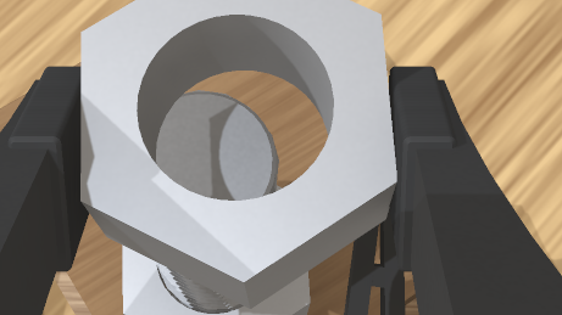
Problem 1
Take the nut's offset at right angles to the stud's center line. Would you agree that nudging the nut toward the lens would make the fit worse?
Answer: Yes
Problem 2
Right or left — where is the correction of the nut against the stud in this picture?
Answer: Left
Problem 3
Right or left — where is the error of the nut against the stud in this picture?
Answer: Right
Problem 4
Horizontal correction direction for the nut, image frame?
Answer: left
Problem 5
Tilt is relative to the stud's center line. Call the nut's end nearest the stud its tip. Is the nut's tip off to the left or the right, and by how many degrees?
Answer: The right, 2°
